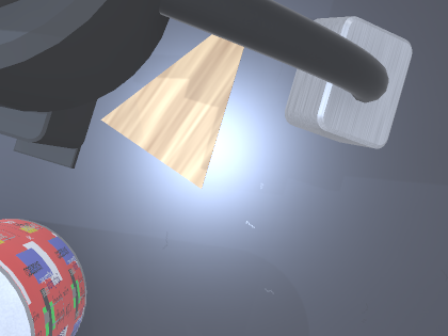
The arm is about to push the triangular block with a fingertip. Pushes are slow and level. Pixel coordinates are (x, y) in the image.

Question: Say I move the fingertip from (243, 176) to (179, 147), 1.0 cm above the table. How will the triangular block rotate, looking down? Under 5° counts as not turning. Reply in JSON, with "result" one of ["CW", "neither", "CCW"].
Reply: {"result": "CW"}
